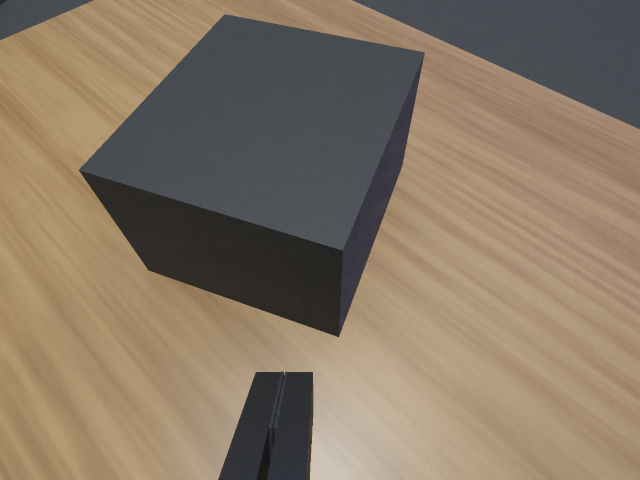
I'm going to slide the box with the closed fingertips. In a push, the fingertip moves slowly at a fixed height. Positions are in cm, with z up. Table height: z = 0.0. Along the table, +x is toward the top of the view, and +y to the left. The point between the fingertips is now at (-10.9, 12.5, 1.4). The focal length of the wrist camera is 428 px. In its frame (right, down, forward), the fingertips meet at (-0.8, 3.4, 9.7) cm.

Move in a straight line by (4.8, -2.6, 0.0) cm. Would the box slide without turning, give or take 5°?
No.
